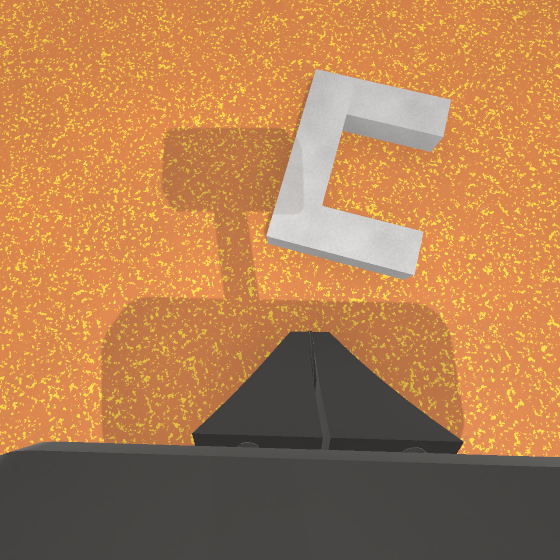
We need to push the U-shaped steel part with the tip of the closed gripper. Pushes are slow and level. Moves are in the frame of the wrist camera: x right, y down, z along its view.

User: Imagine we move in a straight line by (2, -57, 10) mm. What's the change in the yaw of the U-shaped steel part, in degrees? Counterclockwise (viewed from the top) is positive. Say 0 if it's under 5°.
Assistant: -6

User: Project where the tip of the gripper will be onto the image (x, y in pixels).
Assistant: (310, 202)

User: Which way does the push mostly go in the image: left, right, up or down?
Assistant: up

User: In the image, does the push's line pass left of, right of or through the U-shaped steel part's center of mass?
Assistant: Left of it
